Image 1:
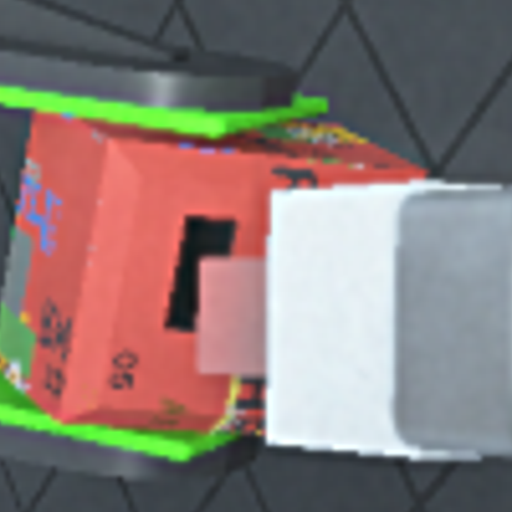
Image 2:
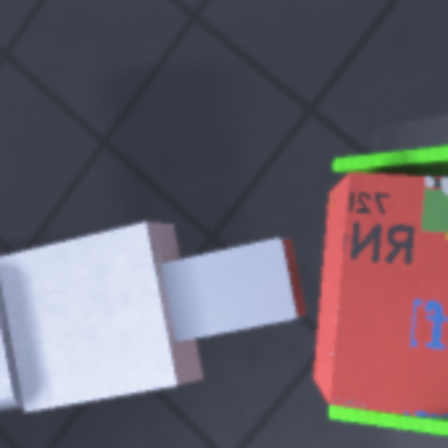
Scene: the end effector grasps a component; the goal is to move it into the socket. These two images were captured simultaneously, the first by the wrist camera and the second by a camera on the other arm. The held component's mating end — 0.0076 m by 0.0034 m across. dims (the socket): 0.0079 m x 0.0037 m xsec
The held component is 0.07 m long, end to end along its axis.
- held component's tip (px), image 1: (219, 316)
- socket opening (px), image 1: (201, 274)
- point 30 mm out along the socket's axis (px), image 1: (405, 417)
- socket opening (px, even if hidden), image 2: (332, 301)
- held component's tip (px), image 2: (294, 277)
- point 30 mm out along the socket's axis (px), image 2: (35, 272)
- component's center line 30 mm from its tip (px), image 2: (18, 334)
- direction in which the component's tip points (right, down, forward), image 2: [0.87, -0.19, -0.45]
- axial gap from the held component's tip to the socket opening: 4 mm
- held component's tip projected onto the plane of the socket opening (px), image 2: (334, 281)
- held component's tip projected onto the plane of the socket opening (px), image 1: (197, 300)
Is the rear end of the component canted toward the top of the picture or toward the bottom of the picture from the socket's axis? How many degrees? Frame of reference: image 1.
up, 16 degrees
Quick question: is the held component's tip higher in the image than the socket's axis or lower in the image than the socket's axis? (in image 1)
lower
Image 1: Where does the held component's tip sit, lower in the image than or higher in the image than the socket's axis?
lower
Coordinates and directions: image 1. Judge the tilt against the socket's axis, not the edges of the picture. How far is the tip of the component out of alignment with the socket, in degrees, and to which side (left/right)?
7 degrees, left
